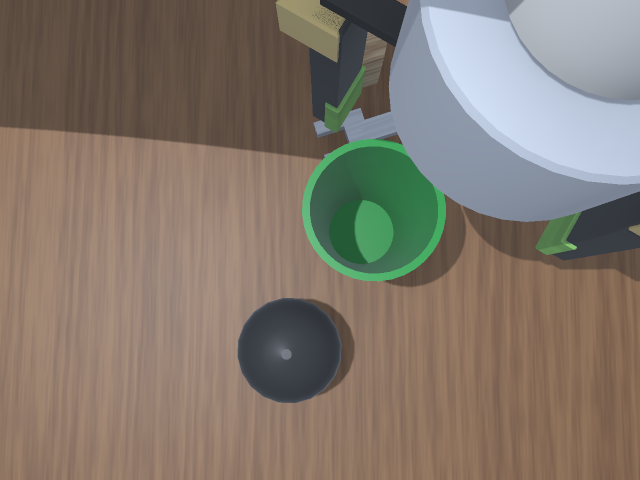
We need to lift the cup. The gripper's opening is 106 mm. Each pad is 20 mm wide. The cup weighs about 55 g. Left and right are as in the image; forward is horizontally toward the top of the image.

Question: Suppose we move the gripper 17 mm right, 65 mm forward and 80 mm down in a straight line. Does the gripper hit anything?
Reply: Yes.
